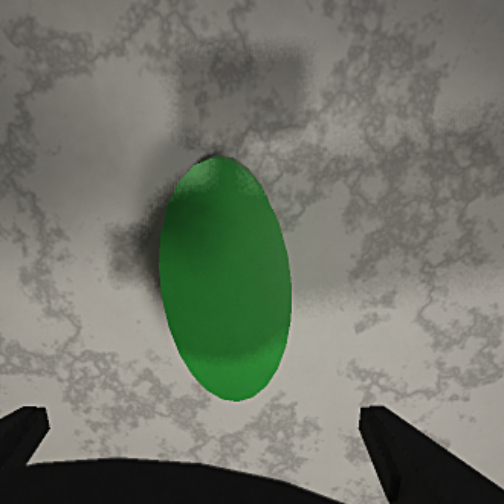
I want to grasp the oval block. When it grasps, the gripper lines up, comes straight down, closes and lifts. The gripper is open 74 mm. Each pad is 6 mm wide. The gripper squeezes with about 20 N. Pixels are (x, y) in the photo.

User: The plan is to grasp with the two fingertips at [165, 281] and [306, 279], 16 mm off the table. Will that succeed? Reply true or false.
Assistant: true
